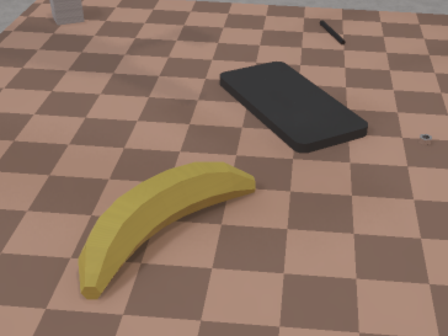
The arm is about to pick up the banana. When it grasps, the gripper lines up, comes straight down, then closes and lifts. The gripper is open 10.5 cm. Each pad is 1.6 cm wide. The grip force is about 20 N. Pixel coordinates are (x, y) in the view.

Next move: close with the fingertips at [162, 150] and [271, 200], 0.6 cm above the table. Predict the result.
It's held firmly, and lifts cleanly.
